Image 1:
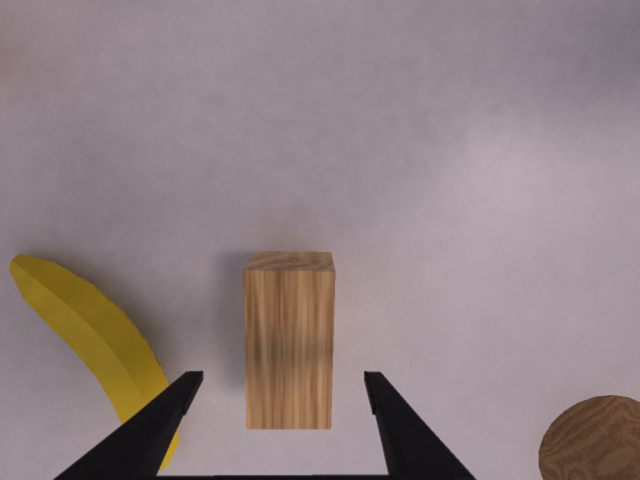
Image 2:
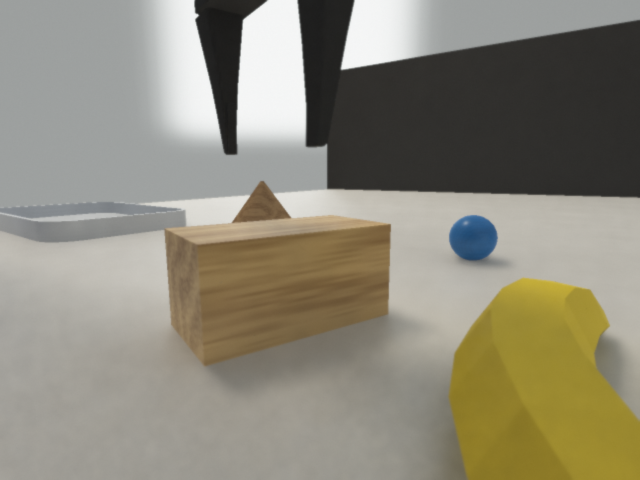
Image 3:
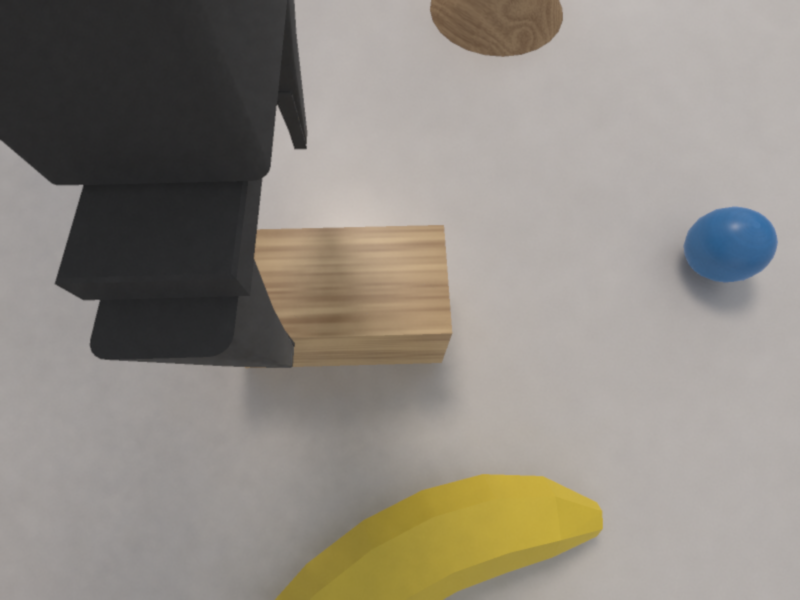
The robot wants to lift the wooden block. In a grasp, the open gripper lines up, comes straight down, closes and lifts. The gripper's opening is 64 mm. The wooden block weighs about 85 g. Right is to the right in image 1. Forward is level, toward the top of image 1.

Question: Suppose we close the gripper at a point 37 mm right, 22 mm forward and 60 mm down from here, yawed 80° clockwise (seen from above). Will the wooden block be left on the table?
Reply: Yes.
